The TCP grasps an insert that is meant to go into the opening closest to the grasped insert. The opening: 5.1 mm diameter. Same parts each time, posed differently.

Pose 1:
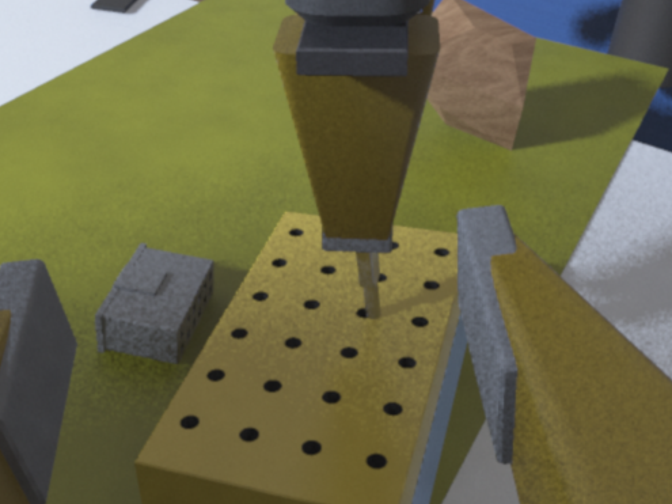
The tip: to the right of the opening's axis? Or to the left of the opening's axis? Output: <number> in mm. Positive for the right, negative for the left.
2.7
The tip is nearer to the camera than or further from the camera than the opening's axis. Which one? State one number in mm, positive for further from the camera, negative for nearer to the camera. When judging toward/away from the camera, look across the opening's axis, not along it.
-1.4
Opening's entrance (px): [364, 313]
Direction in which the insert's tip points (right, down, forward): [0.14, 0.85, 0.50]

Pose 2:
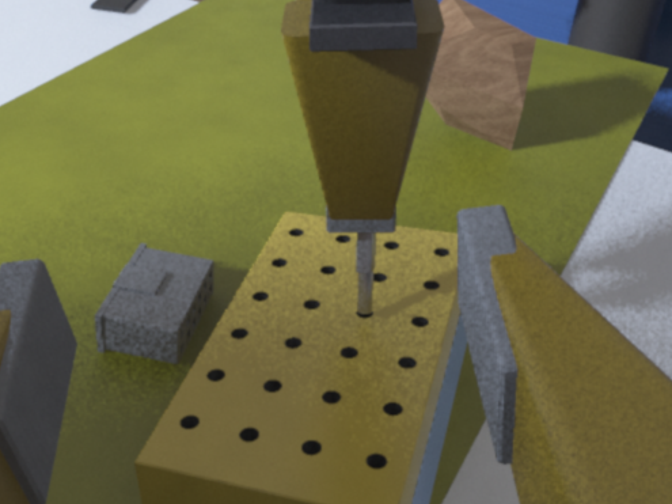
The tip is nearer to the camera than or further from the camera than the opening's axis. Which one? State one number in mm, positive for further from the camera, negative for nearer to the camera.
-3.6
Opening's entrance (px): [364, 313]
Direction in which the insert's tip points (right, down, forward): [0.00, 0.97, 0.22]

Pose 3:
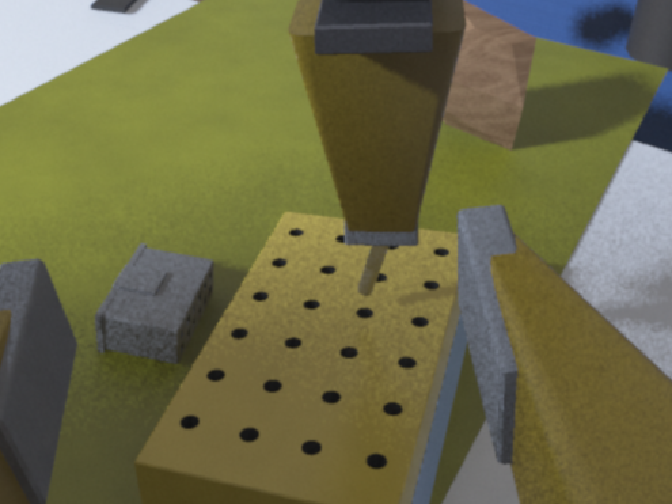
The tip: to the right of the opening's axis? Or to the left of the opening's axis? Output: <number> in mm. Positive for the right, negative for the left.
0.0
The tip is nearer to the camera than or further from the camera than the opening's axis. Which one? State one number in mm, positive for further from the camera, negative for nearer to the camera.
-0.1
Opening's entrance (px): [364, 313]
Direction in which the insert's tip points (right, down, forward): [-0.16, 0.70, 0.69]
